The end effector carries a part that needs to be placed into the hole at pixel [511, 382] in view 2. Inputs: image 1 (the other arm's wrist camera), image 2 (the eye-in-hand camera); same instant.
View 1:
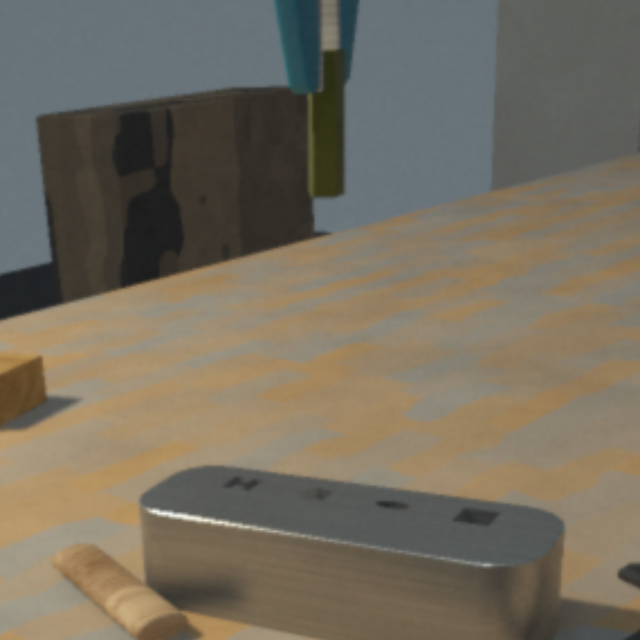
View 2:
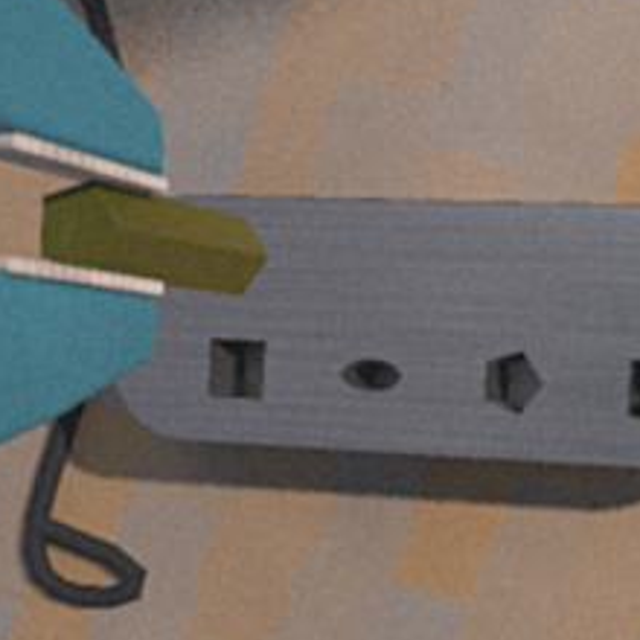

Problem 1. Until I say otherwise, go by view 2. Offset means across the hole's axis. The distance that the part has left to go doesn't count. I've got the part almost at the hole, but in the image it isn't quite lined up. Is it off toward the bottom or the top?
top
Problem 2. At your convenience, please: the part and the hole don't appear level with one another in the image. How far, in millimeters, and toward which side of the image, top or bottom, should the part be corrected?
Toward the bottom, 10.0 mm
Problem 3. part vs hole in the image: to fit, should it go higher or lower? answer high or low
low
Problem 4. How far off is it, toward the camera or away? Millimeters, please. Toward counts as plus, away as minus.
-11.1 mm
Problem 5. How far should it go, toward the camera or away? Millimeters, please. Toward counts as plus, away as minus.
+11.1 mm
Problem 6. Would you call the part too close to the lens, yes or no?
No
